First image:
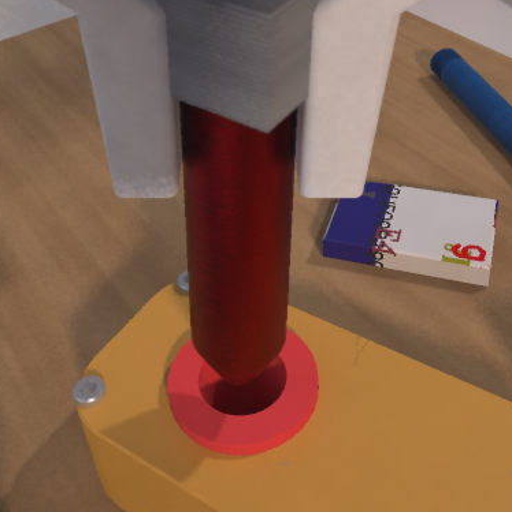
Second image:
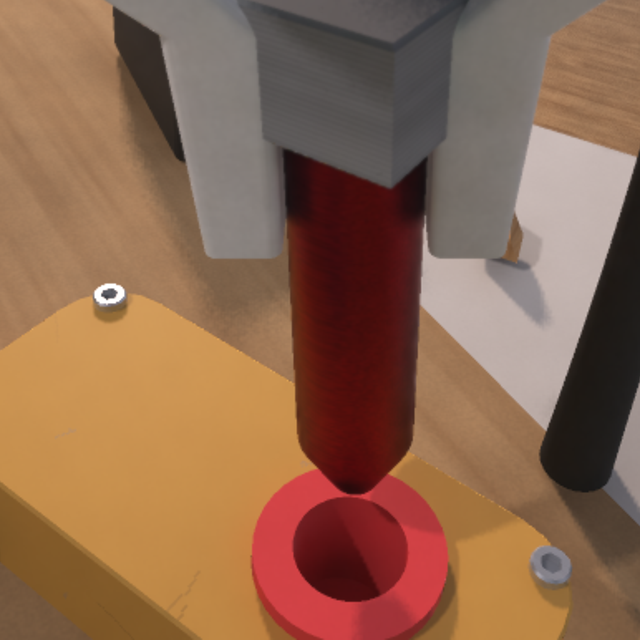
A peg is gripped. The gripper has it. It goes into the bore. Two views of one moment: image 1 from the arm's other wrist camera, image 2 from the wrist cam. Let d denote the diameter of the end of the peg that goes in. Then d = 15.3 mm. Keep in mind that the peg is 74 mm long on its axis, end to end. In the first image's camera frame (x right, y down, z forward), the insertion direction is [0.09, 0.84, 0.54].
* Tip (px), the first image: [238, 368]
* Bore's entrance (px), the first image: [242, 376]
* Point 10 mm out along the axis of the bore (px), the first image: [237, 339]
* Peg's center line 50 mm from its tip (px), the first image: [238, 122]
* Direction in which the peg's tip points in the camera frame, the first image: [0.00, 0.84, 0.55]
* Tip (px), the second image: [355, 474]
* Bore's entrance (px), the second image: [350, 546]
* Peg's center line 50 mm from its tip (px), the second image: [355, 174]
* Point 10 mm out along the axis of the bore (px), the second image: [357, 501]
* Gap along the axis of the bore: 9 mm
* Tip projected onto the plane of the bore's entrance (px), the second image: [350, 513]
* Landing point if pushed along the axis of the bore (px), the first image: [243, 401]
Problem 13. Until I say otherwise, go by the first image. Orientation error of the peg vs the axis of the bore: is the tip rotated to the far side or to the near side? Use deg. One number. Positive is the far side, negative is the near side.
1
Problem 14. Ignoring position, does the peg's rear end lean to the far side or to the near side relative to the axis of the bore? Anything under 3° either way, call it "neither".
neither
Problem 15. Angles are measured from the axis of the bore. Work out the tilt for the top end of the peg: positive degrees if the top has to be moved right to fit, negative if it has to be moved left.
-5°
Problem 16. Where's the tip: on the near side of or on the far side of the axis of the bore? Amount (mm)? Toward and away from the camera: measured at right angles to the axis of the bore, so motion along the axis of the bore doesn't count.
Near side, 5 mm
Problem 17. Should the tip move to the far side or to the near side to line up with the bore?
Far side
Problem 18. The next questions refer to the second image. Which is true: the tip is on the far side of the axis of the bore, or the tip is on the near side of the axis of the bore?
Far side
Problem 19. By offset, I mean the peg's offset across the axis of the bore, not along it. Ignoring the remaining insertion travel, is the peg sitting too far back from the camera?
Yes.
